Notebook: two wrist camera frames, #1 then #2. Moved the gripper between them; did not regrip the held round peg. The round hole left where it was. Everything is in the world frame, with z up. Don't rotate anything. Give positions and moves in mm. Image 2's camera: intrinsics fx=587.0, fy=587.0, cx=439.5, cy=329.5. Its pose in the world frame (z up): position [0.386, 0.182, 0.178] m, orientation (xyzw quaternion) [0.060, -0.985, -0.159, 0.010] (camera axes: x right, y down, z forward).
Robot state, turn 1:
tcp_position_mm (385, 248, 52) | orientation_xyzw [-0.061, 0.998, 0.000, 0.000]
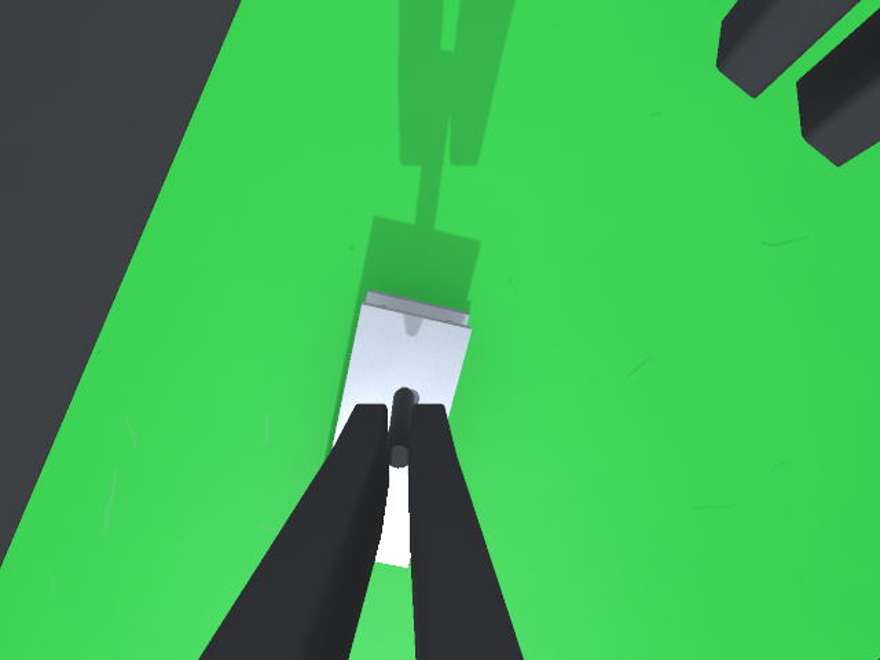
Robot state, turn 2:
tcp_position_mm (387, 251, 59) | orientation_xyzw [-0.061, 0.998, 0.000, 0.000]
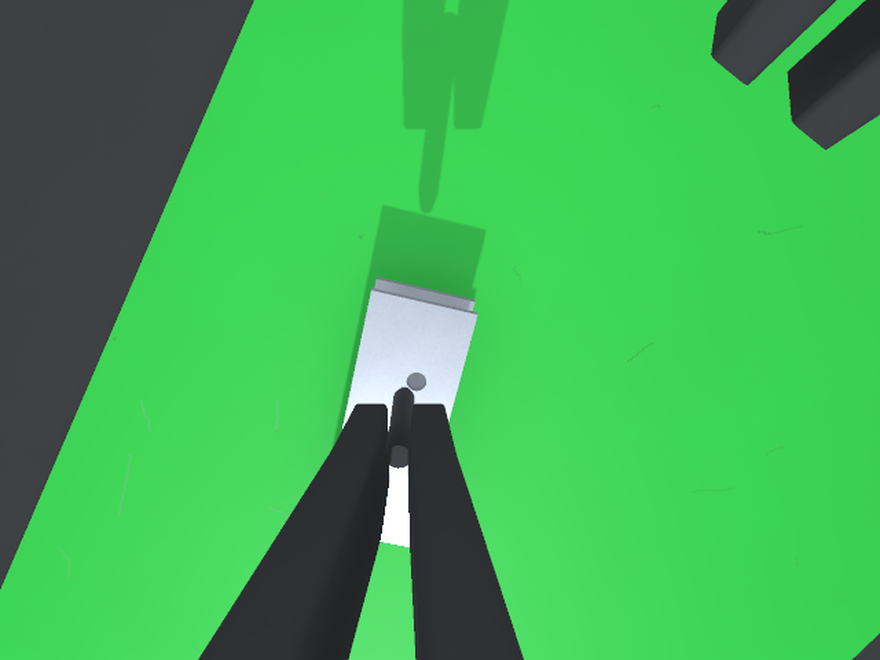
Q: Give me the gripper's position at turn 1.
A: (385, 248, 52)
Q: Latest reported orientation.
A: [-0.061, 0.998, 0.000, 0.000]
